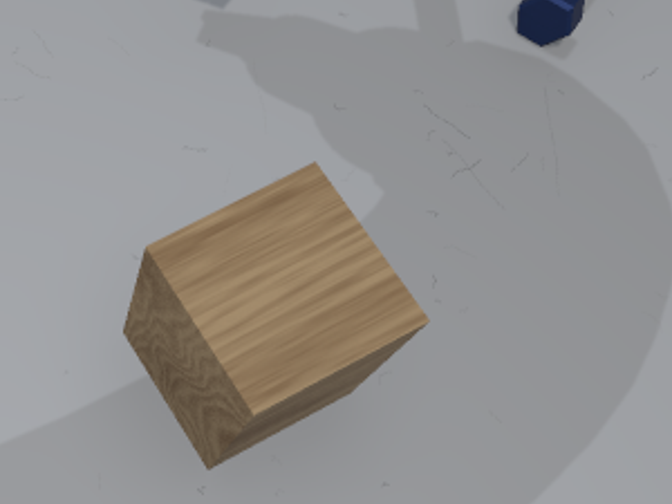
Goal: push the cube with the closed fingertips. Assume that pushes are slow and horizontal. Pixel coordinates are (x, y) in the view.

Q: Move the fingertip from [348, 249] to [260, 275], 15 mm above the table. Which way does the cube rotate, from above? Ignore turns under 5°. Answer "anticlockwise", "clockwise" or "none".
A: anticlockwise
